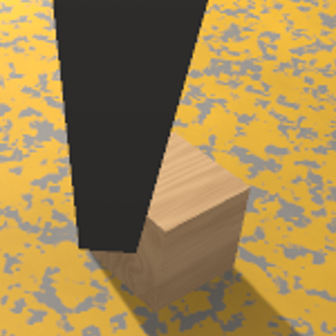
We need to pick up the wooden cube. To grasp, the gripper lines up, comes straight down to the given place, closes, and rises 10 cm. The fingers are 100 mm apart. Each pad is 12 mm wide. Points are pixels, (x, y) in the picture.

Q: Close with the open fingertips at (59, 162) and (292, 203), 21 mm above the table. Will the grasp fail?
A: Yes.
